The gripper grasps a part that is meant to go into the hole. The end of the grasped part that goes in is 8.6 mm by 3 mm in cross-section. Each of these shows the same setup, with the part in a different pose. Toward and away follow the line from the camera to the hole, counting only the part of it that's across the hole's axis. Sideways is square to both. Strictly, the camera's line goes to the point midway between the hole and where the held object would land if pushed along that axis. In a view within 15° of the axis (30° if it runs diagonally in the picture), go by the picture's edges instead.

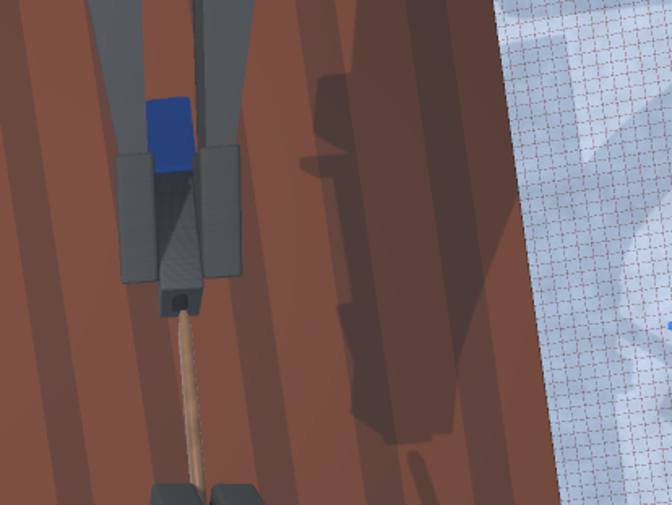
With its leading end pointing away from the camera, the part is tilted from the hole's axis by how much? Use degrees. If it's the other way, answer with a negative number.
0.0
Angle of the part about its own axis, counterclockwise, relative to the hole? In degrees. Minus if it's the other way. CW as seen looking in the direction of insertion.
0.0
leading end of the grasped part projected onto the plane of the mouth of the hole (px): [182, 303]
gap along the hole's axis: 0.33 cm

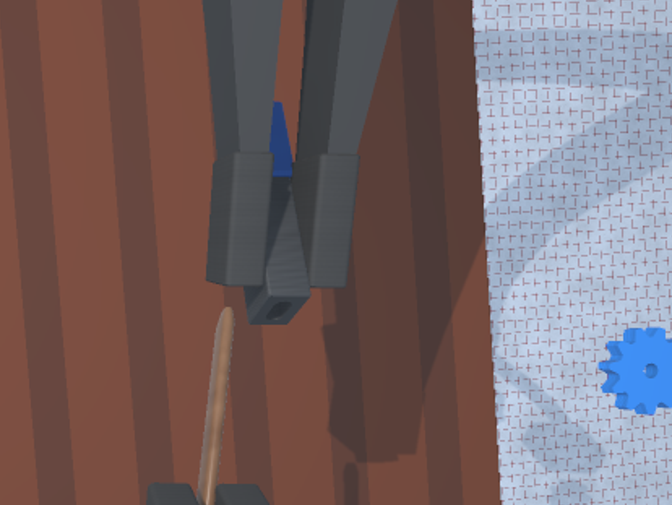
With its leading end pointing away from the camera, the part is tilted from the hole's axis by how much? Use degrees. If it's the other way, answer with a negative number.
-1.7
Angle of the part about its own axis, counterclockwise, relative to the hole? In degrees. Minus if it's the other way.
0.0
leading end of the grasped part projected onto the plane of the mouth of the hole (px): [226, 307]
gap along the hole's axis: 0.09 cm

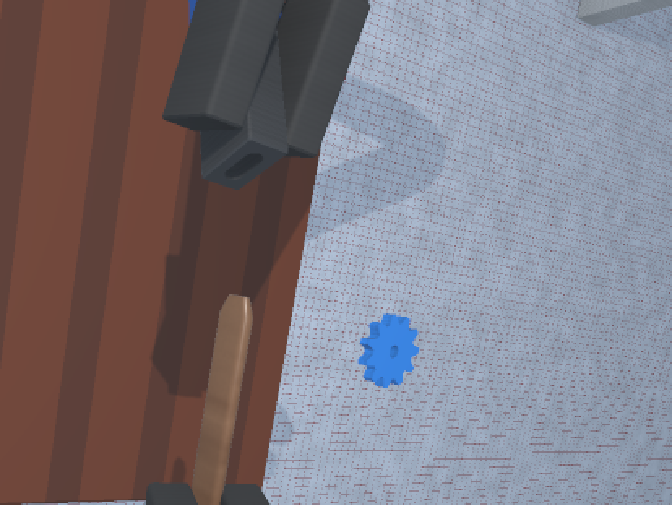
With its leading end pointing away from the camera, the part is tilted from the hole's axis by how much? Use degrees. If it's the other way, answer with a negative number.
-28.0
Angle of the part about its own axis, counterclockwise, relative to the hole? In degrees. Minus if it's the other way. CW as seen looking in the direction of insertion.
-5.3
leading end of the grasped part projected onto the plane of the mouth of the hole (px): [232, 175]
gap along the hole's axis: 2.96 cm

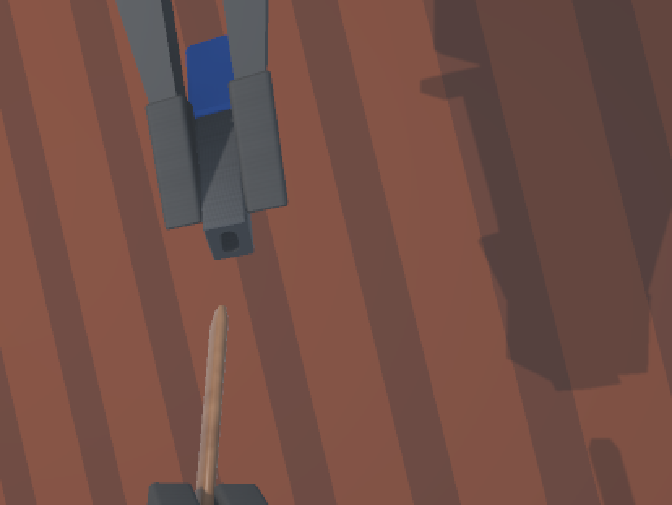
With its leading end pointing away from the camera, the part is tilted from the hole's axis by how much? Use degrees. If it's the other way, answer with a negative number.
-2.4
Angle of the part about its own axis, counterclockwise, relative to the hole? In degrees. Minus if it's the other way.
-24.9
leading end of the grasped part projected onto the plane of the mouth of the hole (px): [215, 245]
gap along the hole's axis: 1.88 cm

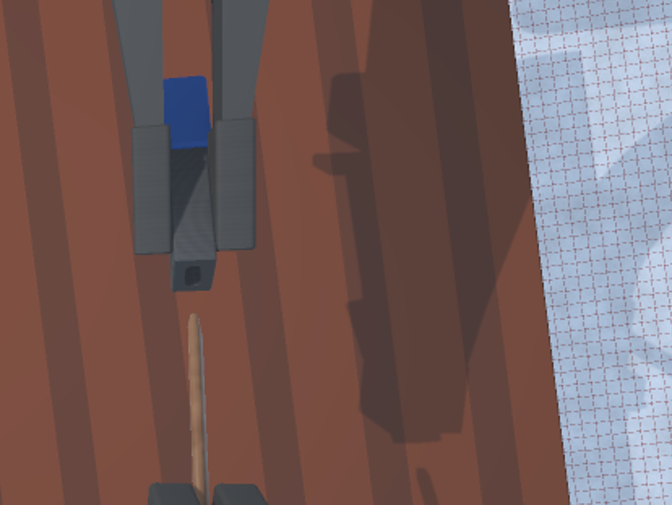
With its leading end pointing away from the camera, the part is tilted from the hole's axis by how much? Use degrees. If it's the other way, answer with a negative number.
1.4
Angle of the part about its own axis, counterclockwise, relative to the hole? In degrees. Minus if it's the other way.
11.4
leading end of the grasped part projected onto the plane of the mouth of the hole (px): [192, 282]
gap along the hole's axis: 1.06 cm

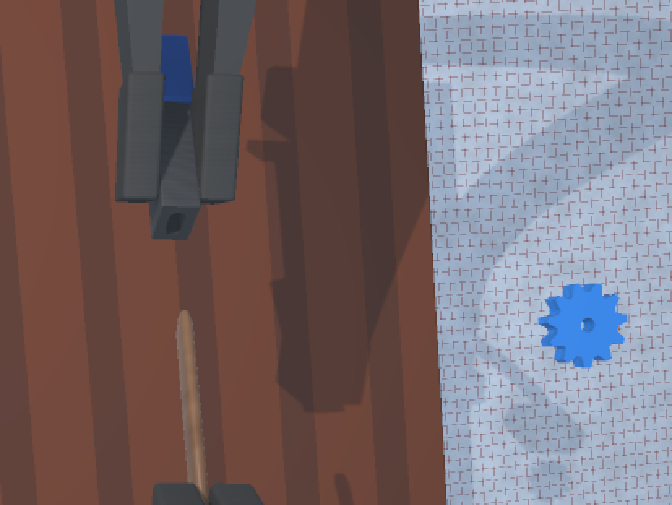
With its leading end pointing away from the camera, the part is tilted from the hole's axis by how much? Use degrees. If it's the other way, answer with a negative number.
0.0
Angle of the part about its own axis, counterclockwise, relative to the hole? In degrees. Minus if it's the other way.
0.0
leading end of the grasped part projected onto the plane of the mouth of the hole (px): [175, 223]
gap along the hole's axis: 2.82 cm

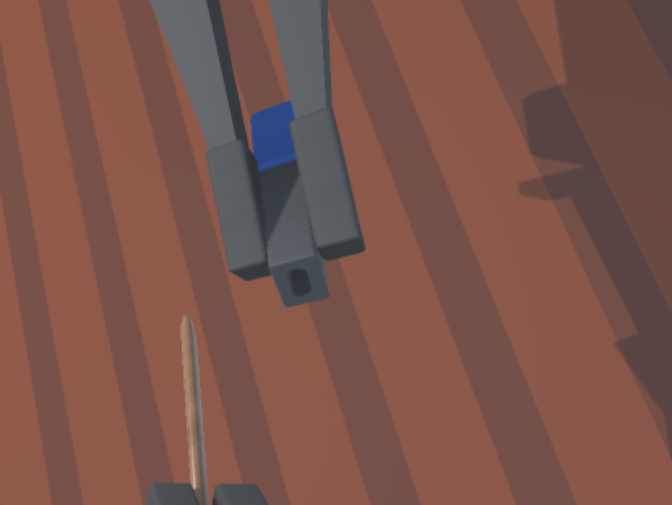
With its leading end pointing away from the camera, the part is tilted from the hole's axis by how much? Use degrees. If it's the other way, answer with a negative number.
-10.7
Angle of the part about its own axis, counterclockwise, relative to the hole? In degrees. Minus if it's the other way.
-9.0
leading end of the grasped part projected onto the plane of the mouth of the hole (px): [187, 314]
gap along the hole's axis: 0.22 cm

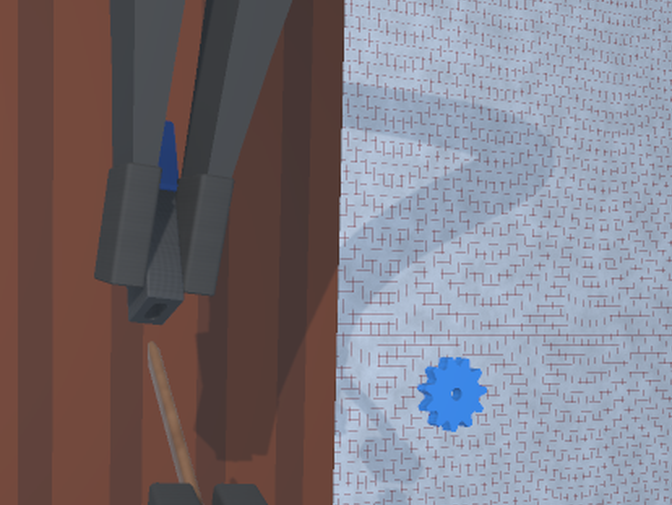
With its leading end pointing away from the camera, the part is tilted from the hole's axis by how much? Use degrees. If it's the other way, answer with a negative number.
16.5
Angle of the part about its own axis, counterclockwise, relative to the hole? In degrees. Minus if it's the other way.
17.3
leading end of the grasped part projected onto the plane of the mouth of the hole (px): [149, 318]
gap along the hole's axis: 0.91 cm
